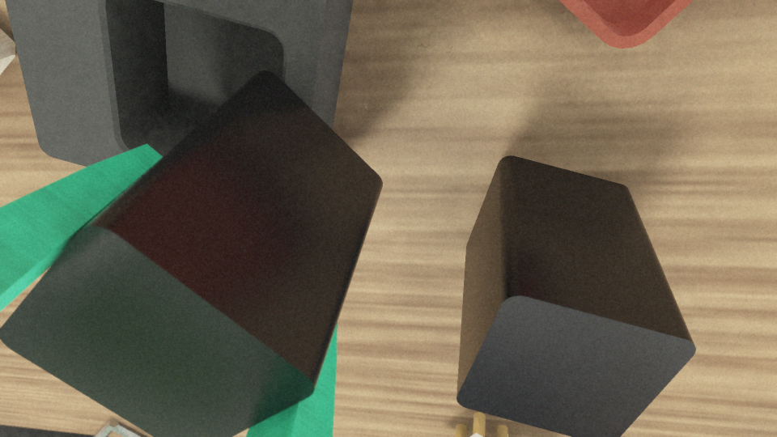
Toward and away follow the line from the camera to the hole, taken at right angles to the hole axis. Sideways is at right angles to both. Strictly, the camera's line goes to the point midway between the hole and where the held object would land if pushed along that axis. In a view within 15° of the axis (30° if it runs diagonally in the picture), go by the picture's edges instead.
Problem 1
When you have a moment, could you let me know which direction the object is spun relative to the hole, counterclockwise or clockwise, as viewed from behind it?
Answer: Clockwise
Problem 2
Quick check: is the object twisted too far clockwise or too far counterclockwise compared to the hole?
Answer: clockwise
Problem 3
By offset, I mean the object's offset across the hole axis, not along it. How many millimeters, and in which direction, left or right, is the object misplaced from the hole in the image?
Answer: 24.7 mm, right
